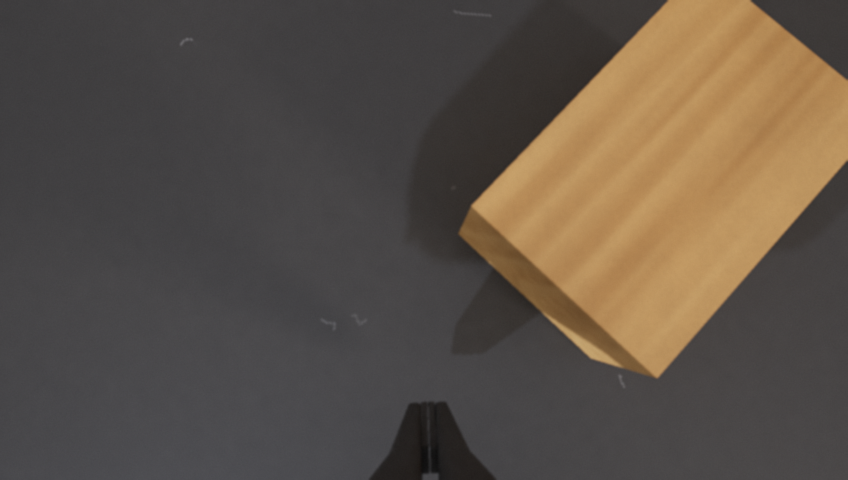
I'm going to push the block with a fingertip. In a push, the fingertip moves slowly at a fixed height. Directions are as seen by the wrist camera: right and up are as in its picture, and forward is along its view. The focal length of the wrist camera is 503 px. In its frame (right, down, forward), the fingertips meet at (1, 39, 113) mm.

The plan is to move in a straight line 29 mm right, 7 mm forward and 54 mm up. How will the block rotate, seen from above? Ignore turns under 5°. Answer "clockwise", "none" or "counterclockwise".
clockwise

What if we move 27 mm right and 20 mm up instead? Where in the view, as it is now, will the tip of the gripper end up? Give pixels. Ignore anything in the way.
(546, 322)
